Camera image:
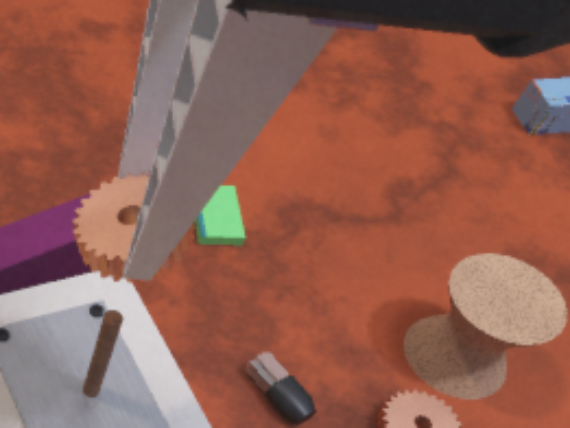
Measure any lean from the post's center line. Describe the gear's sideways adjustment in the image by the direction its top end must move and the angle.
Right, 19.8°
